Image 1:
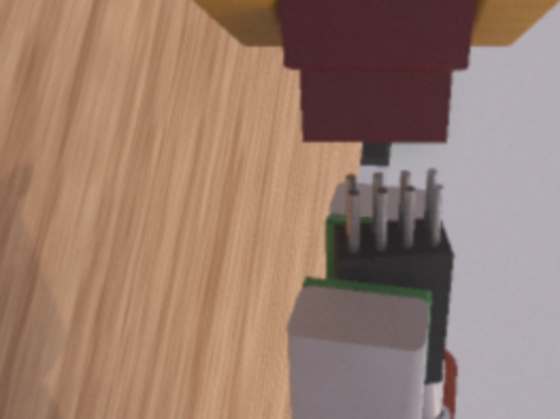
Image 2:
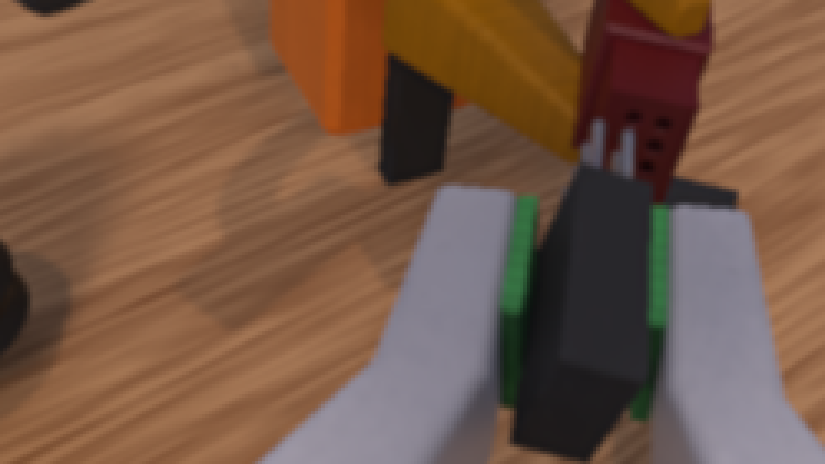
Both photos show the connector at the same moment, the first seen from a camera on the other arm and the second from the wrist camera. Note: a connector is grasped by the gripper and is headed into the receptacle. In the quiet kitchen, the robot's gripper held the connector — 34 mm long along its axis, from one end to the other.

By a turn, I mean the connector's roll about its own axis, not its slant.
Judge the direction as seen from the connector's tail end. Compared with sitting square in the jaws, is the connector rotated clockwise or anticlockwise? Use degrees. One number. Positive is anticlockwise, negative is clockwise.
-17
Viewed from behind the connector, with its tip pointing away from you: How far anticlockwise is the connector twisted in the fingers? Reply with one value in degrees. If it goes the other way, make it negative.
-17
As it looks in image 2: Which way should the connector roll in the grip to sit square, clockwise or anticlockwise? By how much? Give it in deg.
anticlockwise, 17°
